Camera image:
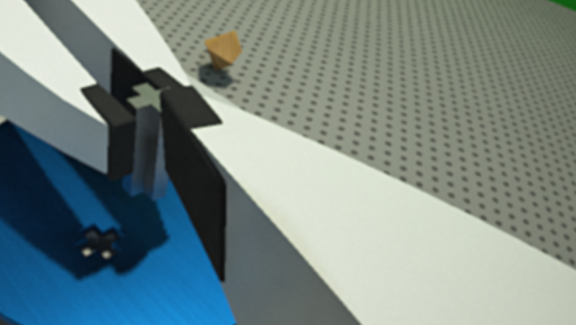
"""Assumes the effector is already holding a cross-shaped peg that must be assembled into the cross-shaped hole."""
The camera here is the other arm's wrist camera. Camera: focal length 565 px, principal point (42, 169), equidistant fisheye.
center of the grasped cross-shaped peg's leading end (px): (146, 184)
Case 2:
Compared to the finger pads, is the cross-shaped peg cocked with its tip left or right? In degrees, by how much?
0°
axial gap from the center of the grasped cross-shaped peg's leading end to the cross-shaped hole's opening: 20 mm
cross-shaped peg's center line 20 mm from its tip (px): (151, 129)
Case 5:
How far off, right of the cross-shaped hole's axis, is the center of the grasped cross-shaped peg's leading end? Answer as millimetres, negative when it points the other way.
13
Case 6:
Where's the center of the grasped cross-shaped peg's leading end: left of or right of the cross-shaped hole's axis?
right
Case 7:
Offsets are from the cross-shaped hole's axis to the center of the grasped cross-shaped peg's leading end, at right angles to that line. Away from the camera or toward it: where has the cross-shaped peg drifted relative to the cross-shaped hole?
Away from it
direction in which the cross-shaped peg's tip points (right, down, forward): [0.05, 0.77, 0.64]
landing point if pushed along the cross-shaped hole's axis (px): (141, 232)
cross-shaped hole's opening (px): (100, 240)
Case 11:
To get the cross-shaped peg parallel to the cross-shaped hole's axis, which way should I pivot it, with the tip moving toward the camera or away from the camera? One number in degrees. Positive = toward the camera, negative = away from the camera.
0
